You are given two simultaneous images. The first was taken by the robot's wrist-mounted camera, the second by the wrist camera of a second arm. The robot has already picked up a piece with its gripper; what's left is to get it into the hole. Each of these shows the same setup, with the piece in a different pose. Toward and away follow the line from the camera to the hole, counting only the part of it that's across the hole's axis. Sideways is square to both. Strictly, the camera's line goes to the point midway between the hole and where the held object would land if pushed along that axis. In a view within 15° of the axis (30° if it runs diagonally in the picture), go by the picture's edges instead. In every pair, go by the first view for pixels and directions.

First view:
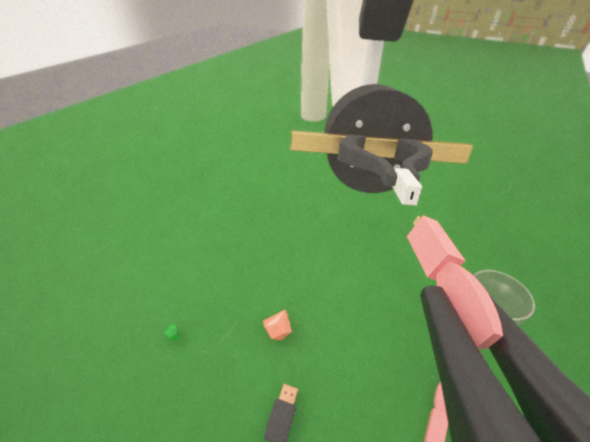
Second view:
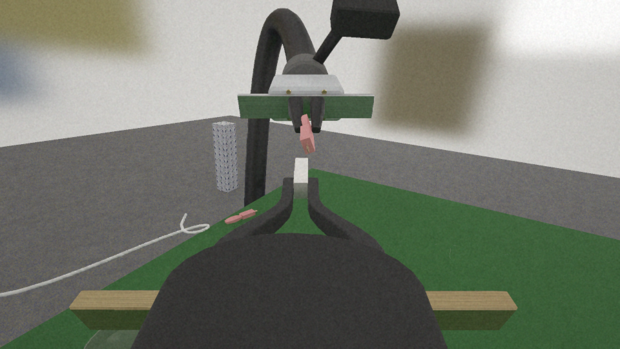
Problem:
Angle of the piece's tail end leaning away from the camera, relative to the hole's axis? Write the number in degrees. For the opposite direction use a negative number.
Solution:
+3
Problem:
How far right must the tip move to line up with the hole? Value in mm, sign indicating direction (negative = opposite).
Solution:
+4
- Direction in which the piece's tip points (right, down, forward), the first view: [0.04, -0.52, 0.85]

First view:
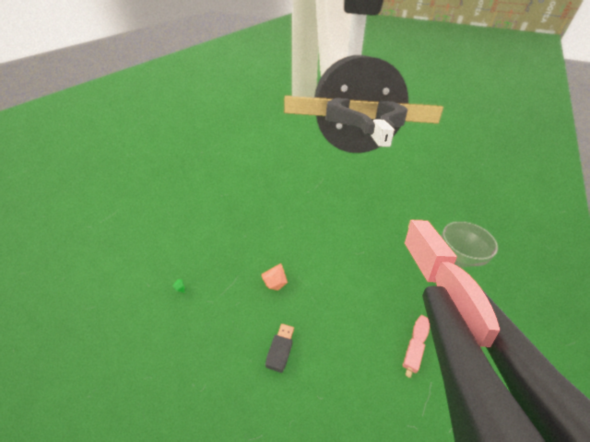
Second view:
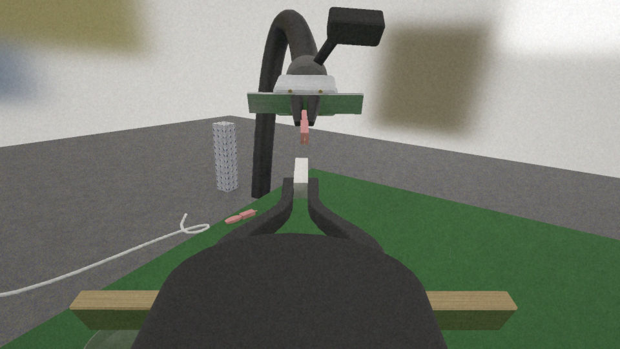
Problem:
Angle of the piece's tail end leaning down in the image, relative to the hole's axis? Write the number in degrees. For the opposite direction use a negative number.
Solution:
-2
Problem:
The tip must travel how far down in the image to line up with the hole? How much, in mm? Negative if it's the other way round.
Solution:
-20
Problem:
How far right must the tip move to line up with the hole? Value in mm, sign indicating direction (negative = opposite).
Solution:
+2
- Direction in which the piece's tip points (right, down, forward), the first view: [0.00, -0.48, 0.88]

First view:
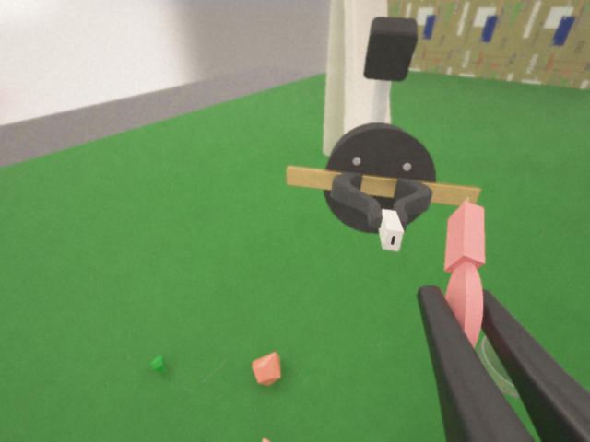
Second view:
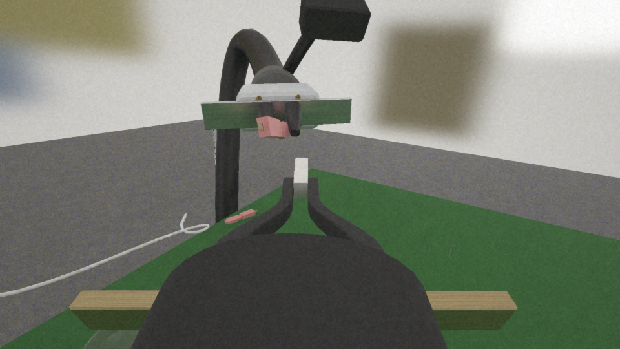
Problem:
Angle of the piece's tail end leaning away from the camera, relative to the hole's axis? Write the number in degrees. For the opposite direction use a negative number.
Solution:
+16
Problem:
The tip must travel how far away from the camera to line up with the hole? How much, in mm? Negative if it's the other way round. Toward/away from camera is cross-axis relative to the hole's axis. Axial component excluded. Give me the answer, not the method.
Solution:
+3
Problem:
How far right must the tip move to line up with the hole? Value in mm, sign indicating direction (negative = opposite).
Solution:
-32
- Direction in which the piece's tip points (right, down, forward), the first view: [0.36, -0.73, 0.58]

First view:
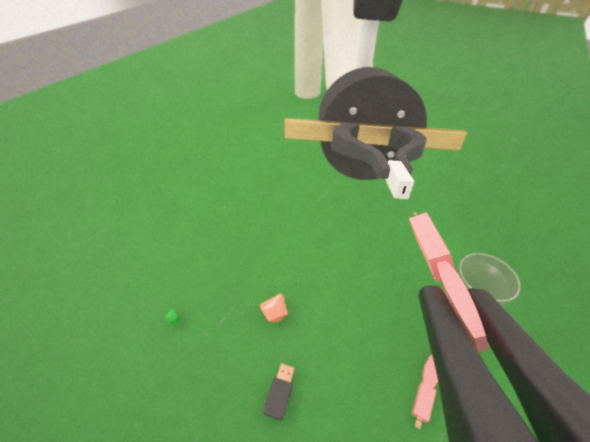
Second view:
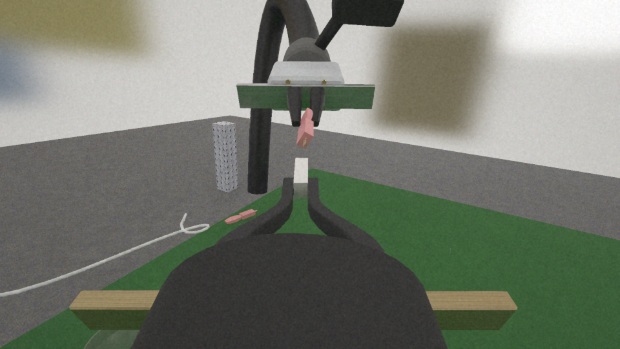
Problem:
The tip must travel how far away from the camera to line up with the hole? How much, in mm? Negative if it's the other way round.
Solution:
+1
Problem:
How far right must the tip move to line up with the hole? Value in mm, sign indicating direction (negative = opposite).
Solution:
+1
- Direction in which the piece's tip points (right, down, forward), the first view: [0.06, -0.56, 0.83]

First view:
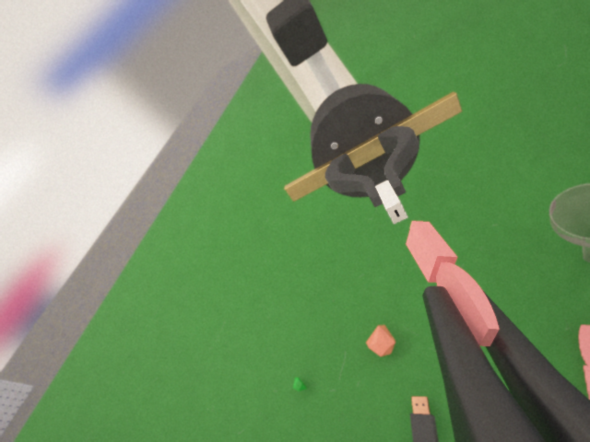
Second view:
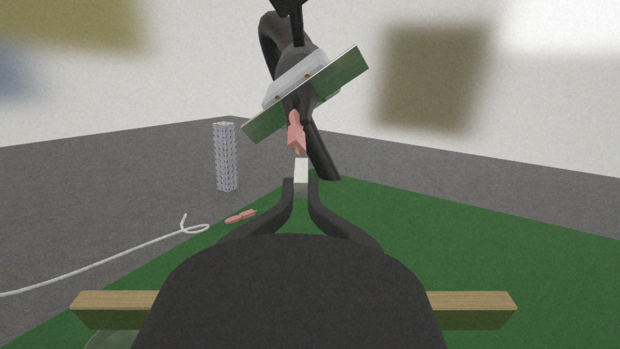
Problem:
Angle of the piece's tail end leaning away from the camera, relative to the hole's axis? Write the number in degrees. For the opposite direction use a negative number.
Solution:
-3
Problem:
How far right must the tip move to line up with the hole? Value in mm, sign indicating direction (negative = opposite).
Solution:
-3
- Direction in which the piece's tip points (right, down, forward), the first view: [0.02, -0.46, 0.89]

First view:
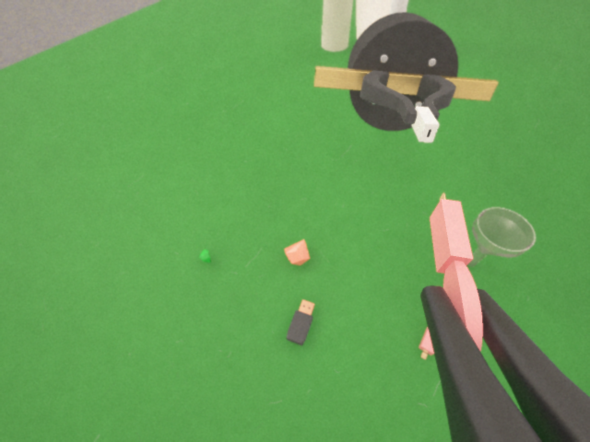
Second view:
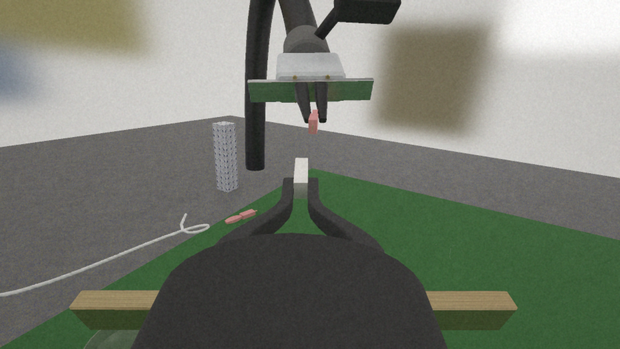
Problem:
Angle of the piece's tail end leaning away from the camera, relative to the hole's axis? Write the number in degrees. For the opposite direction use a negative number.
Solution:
+6
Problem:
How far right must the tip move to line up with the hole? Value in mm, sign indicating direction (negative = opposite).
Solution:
+7
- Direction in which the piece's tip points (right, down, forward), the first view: [0.18, -0.77, 0.61]
